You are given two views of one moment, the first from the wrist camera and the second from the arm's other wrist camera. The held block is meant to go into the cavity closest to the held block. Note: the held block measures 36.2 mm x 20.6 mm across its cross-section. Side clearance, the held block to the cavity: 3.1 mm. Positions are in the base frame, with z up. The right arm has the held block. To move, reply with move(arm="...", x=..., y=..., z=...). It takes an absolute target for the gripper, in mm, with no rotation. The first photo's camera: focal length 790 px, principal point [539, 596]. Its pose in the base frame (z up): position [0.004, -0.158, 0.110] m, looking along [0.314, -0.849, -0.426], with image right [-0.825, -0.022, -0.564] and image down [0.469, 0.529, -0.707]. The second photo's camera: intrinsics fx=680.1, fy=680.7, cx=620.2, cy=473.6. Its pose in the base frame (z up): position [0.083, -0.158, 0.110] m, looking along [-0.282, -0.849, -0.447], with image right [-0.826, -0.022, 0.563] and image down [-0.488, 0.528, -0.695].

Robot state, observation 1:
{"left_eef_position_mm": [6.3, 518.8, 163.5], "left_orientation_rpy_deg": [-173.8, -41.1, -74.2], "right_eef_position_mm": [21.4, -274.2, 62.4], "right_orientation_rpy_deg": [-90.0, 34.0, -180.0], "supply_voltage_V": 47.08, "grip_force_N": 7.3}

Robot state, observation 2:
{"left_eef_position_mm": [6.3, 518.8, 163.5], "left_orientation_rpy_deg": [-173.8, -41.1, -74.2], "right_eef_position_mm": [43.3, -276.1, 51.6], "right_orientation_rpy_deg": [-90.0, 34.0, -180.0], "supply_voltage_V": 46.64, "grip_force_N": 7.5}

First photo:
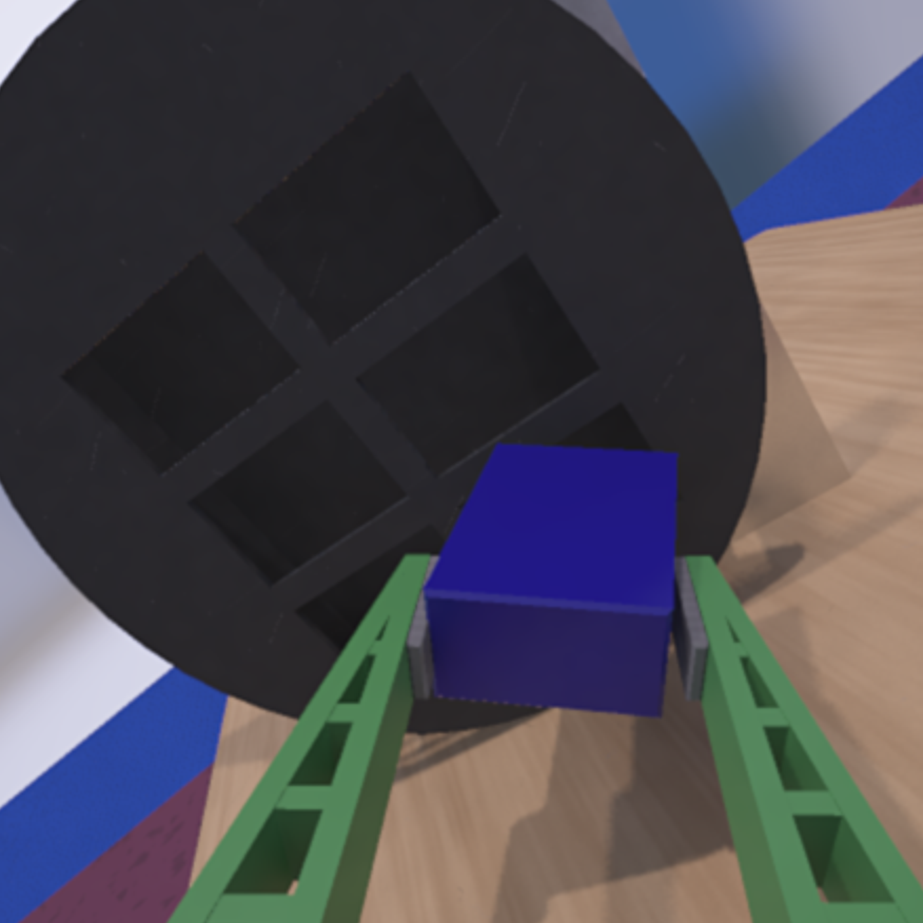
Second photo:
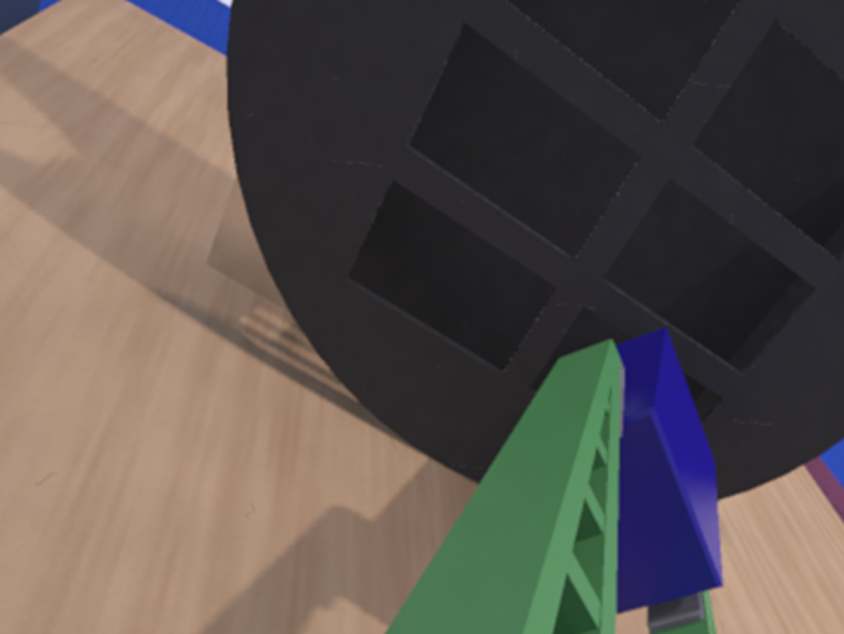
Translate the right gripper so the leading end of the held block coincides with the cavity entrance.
move(arm="right", x=48.9, y=-283.6, z=48.3)
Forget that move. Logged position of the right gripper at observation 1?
[21.4, -274.2, 62.4]
